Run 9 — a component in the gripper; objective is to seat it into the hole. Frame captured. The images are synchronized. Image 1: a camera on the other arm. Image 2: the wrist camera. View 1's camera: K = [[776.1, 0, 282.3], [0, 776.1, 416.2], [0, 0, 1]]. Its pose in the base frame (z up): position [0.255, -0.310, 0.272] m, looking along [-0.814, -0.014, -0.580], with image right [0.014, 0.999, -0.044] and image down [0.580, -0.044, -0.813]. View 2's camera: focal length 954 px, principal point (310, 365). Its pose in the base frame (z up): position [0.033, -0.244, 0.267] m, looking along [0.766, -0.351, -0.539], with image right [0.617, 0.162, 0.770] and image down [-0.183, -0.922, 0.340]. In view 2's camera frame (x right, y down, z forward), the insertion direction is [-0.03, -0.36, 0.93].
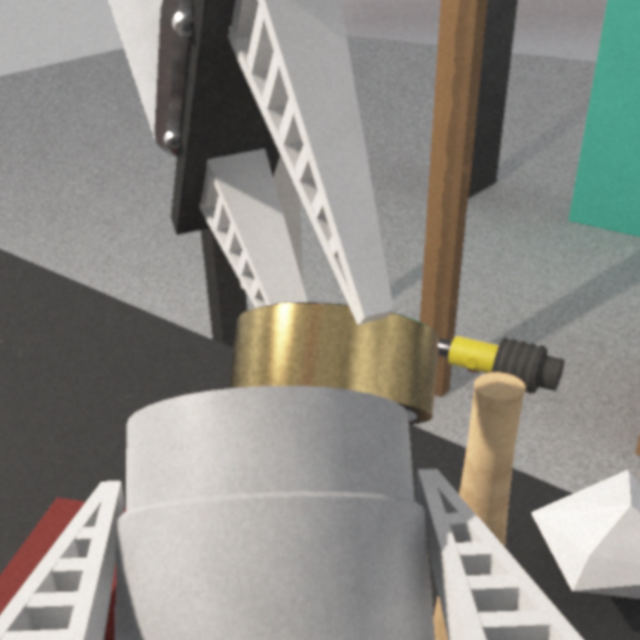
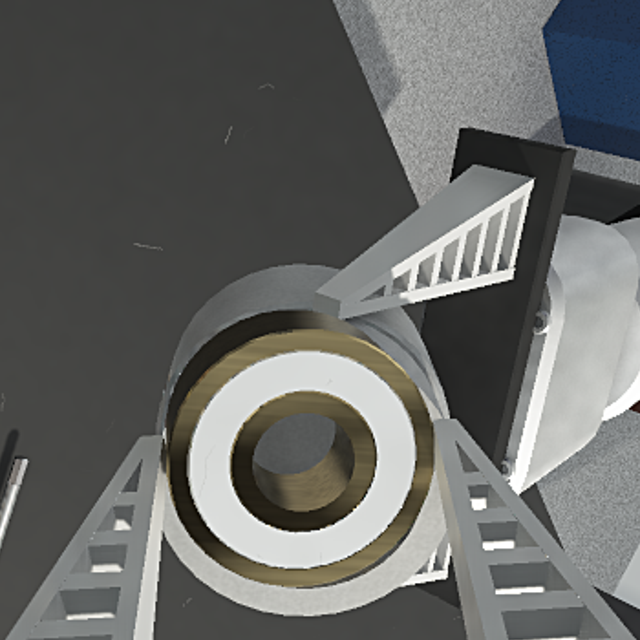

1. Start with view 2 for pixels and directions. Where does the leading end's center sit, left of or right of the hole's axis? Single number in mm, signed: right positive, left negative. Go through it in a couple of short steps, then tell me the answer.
Leading end at (289, 430), hole at (306, 487)
Gap along the axis ≈ 3.5 mm
Pushed straight in, it lands at (289, 420)
Its miss has a component of 14.5 px left
Scale that way ≈ 6.4 px/mm
Offset = 14.5 / 6.4 = 2.3 mm
Final answer: -2.3
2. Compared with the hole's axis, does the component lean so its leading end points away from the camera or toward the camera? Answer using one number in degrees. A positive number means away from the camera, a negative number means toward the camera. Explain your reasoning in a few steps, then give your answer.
If it were straight, the component would be seen about 25° from end-on
It's seen about 19° from end-on
Its rear end leans 25 - 19 = 6° toward the camera, so its leading end points away from the camera
Final answer: 6
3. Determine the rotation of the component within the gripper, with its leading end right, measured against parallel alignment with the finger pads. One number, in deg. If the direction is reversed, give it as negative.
-8
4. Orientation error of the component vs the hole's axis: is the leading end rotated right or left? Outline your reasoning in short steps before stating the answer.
Leading end at (289, 430)
10 mm back along its center line: (299, 451)
If it were straight, that would be at (290, 460)
The difference has a component of 9.5 px right
At about 7.11 px/mm, that's 9.5 / 7.11 = 1.3 mm
Its rear end leans asin(1.3 / 10) = 7° that way, so its leading end points left
Final answer: Left
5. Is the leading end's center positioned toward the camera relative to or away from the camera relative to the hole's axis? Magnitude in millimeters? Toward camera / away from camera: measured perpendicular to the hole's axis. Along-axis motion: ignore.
Toward, 11.7 mm
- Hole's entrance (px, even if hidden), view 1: (268, 425)
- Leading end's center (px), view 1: (329, 409)
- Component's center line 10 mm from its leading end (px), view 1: (334, 356)
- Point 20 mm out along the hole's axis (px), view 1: (264, 318)
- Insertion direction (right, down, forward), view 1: [0.04, 0.97, -0.25]
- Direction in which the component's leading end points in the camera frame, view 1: [-0.10, 0.99, -0.13]
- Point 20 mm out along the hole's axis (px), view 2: (309, 556)
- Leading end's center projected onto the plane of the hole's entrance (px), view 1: (330, 428)
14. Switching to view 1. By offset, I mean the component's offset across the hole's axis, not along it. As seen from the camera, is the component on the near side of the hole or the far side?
far
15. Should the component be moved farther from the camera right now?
No
